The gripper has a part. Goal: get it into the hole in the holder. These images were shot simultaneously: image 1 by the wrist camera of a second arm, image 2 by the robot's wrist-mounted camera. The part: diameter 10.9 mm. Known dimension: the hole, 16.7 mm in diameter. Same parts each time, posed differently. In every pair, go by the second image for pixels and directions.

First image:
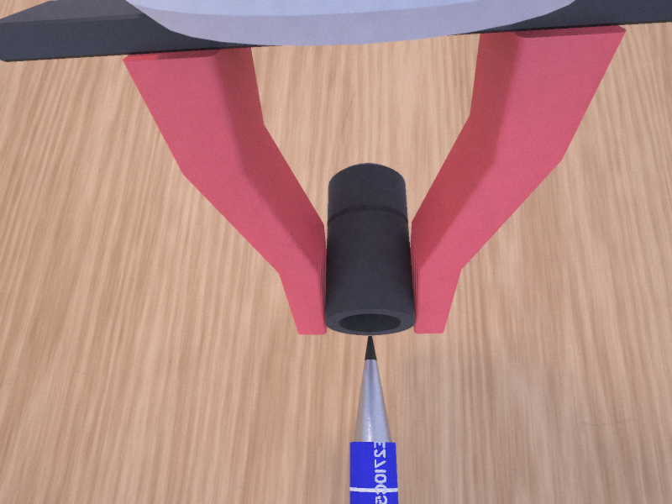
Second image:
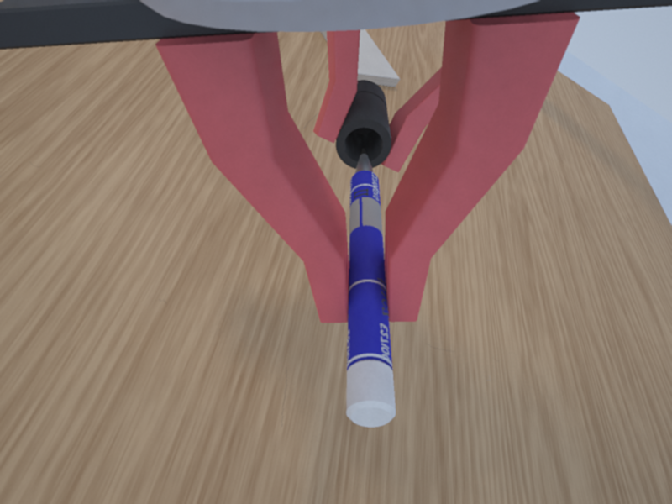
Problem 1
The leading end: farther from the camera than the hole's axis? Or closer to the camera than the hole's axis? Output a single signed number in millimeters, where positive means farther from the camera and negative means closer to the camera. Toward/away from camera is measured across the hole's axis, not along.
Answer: 0
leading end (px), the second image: (363, 149)

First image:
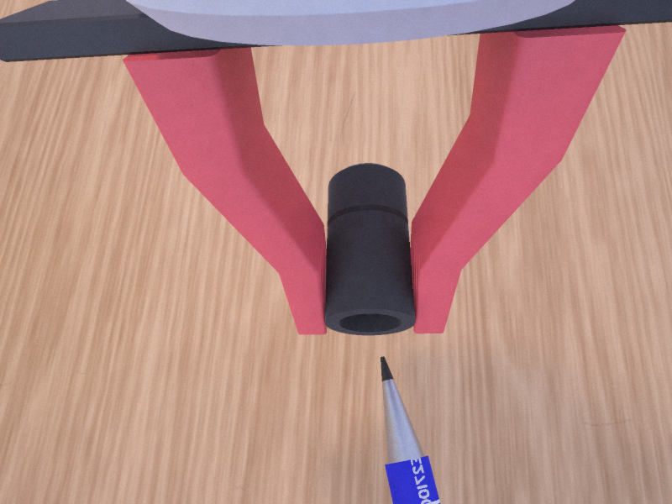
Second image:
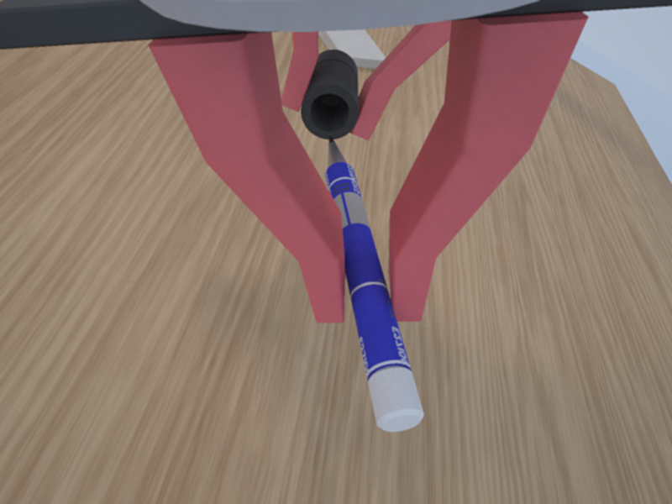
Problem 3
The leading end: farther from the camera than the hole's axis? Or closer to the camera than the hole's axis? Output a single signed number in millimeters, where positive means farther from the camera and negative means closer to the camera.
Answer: 7
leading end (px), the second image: (330, 137)

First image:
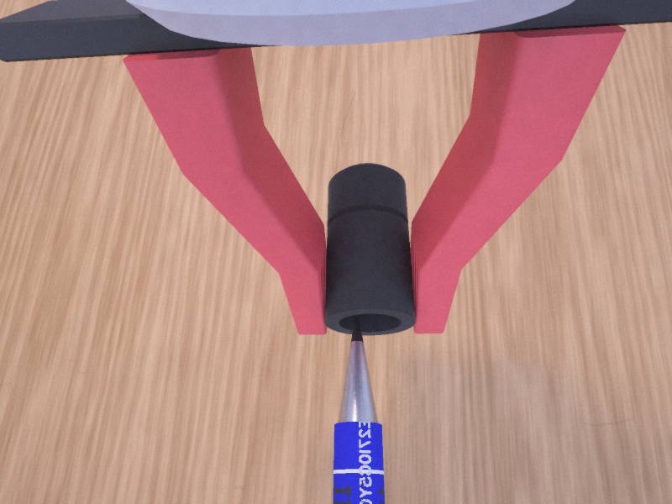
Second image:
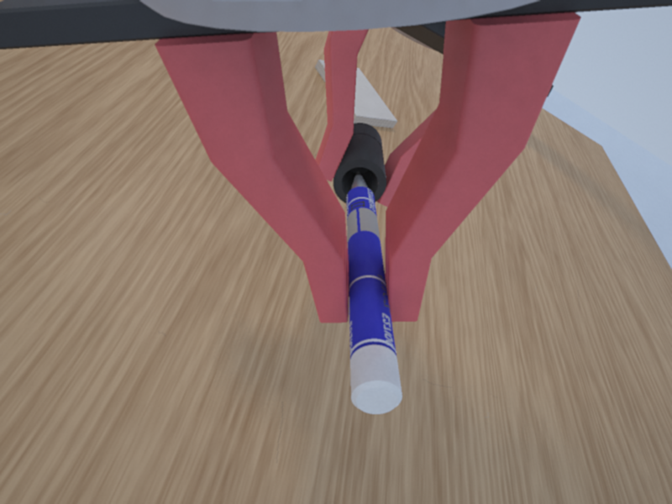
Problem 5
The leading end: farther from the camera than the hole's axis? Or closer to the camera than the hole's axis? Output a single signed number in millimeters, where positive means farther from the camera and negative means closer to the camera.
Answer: -6
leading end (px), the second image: (358, 172)

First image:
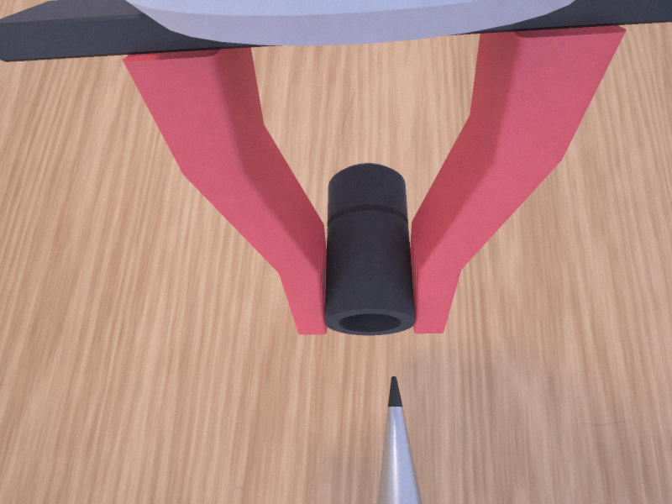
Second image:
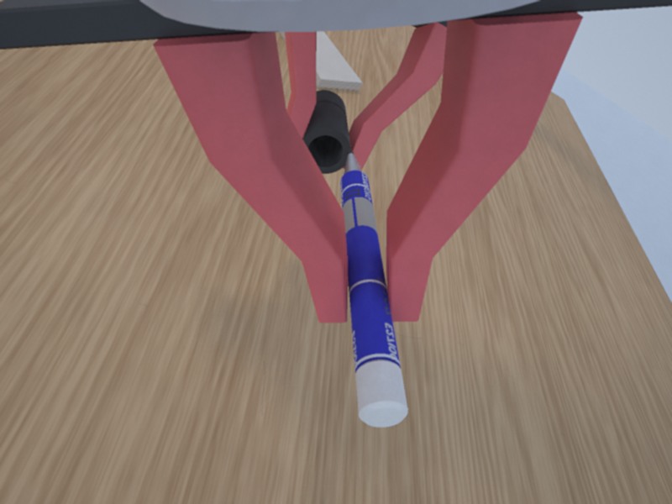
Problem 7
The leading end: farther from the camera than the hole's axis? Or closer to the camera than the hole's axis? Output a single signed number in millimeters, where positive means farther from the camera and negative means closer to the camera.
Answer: -9
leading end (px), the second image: (350, 149)

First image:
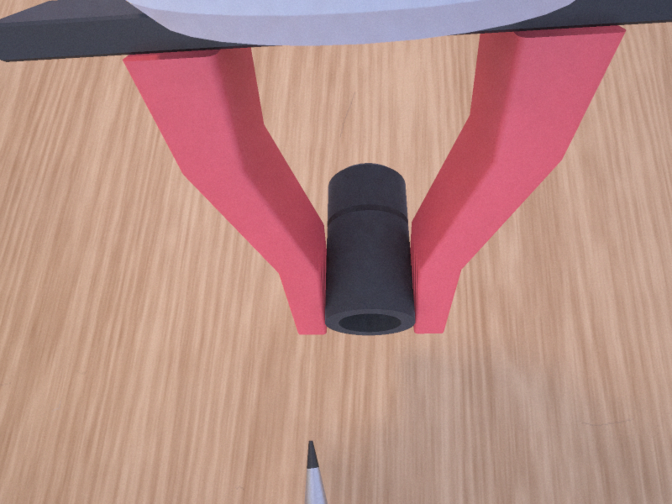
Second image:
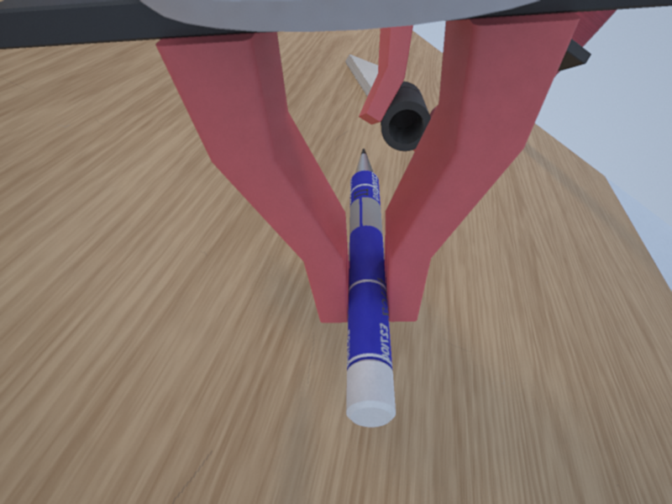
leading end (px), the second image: (363, 149)

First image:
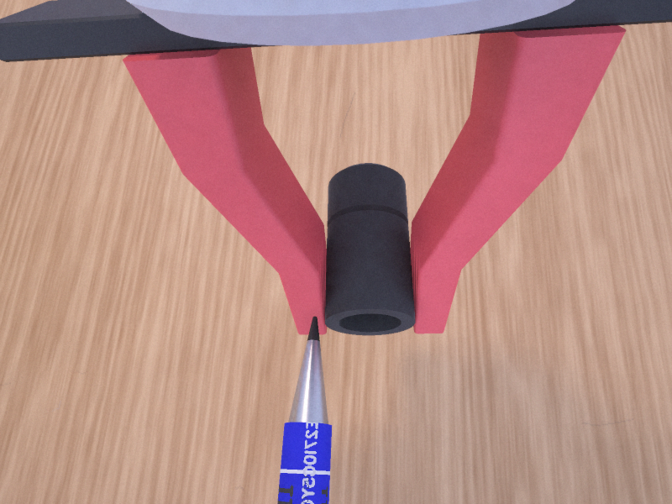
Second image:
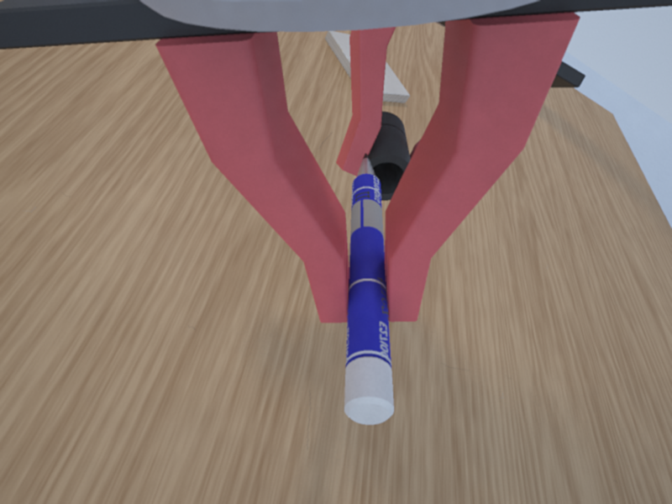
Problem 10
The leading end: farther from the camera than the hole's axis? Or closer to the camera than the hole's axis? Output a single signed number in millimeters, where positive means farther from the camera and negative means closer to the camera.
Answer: -13
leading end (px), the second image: (365, 154)
